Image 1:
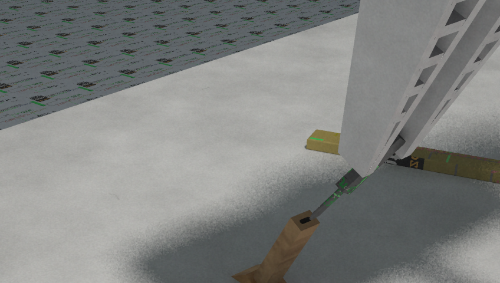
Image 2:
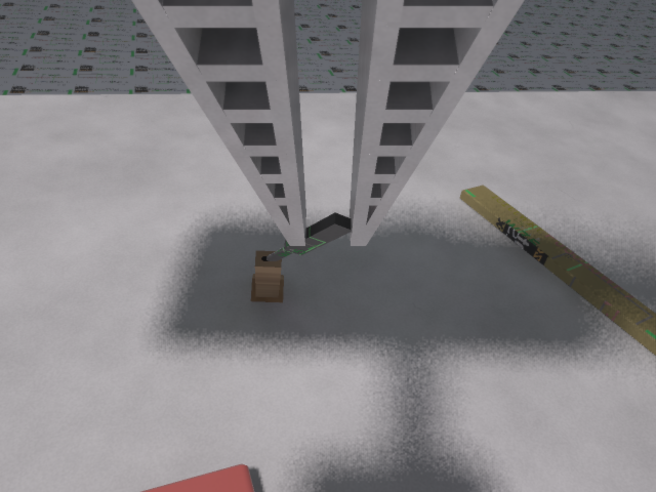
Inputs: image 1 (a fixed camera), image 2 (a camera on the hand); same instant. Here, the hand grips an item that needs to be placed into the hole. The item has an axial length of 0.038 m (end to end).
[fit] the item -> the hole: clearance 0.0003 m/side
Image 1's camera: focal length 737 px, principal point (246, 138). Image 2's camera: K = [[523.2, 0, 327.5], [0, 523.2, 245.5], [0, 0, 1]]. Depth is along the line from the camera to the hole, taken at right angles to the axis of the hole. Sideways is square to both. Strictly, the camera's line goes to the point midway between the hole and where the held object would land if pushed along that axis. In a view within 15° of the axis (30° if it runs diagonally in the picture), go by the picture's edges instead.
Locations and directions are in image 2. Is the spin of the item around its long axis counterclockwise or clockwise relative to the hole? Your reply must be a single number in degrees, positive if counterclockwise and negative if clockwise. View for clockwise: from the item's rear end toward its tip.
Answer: -2
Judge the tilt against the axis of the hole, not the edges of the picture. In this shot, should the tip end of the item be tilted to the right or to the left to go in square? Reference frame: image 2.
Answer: It should be tilted to the right.
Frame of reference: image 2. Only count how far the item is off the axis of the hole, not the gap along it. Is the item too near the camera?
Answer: Yes
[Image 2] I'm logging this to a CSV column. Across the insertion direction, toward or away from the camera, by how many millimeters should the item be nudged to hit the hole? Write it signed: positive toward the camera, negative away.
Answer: -1.2
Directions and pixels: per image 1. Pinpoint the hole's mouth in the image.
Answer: (305, 220)
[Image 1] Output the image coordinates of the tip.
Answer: (310, 219)
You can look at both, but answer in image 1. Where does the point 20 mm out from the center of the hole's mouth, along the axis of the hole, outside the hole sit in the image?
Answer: (331, 181)
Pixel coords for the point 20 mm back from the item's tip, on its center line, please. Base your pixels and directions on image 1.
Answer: (355, 176)
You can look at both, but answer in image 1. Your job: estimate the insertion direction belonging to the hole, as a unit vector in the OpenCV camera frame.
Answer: [-0.34, 0.67, 0.66]
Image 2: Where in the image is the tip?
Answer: (268, 260)
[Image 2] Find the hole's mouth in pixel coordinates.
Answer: (268, 258)
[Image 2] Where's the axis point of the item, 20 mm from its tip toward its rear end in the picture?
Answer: (304, 241)
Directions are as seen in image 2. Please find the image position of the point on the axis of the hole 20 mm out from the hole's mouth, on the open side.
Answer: (269, 235)
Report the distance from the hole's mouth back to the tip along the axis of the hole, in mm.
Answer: 2.1 mm
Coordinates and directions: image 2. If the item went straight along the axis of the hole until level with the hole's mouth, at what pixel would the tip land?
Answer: (268, 262)
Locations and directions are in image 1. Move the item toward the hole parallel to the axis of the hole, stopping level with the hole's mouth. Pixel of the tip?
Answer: (307, 223)
